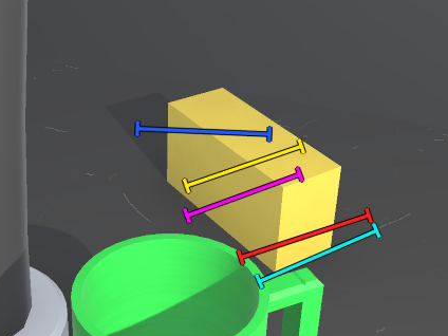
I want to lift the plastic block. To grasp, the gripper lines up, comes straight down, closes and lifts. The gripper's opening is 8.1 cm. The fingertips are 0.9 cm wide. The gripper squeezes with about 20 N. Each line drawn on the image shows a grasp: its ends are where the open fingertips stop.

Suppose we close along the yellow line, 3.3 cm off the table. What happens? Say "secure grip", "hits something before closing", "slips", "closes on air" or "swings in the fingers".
secure grip
